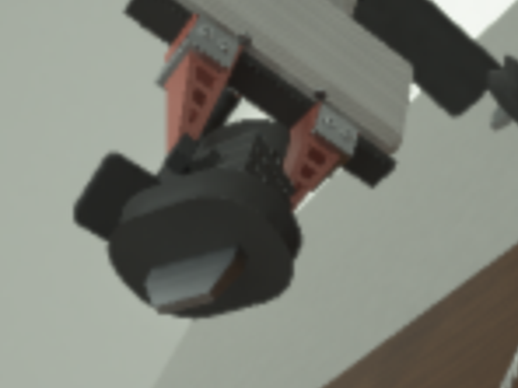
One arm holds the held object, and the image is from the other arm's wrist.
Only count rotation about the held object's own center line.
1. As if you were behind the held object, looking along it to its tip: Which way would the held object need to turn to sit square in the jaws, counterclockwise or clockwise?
Clockwise

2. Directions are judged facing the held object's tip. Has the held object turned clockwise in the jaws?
Yes
